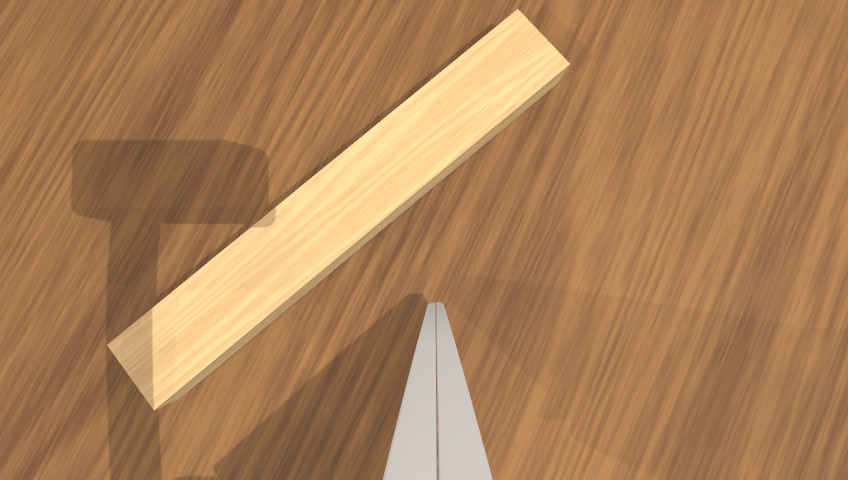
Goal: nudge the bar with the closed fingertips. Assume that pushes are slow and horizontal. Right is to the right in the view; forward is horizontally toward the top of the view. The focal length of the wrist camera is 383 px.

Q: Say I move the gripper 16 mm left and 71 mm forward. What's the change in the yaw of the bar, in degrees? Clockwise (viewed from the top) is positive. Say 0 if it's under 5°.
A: -19
